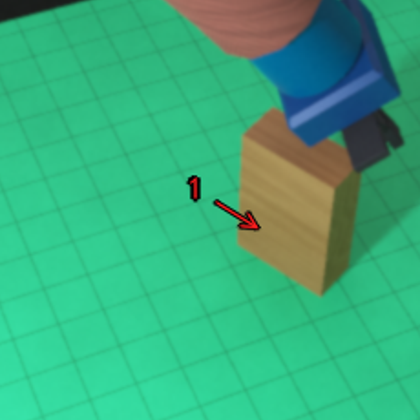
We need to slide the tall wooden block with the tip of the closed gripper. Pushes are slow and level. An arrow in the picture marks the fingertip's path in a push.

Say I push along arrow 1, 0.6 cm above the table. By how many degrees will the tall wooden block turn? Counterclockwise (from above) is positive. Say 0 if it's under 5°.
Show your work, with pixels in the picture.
The push goes from (216, 202) to (256, 227).
In the picture, it goes mostly right.
The center of mass is at (297, 203). Projected to the push's height, it's at (292, 250).
The push's line passes through the center of mass.
Pushing right, through the center of mass, slides it with almost no turn.
Answer: 0
